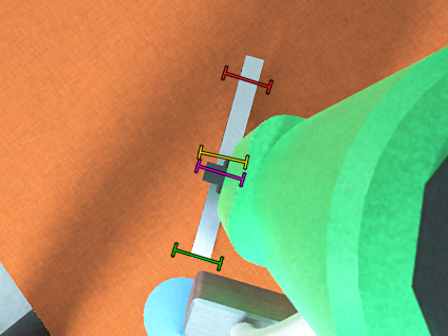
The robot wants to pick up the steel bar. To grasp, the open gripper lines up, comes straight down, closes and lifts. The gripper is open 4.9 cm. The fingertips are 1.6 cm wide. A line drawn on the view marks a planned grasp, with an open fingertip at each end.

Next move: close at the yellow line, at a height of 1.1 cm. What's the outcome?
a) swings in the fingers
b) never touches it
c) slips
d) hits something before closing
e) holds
e
